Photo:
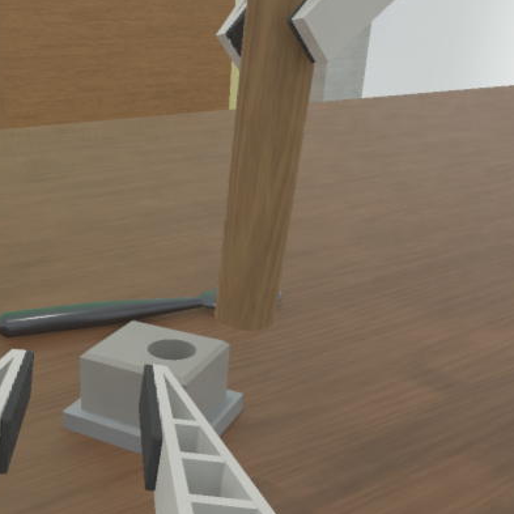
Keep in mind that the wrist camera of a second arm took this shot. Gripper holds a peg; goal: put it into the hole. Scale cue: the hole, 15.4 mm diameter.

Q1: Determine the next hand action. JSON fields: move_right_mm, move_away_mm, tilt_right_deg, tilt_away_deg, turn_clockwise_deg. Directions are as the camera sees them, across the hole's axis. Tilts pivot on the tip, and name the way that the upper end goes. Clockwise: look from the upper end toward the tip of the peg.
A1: {"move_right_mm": -19.6, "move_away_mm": 29.0, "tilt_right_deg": -2, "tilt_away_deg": 6, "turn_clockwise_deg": 0}

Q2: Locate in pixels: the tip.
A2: [244, 316]

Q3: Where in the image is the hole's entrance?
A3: [171, 349]

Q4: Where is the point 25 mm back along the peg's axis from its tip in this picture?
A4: [256, 222]

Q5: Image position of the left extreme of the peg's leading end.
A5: [214, 313]

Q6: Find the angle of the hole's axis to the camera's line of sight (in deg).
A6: 64.9

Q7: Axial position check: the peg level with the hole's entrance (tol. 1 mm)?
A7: No

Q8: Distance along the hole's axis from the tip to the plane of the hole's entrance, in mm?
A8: 24.0 mm

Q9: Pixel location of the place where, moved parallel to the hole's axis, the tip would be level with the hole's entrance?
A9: [238, 398]
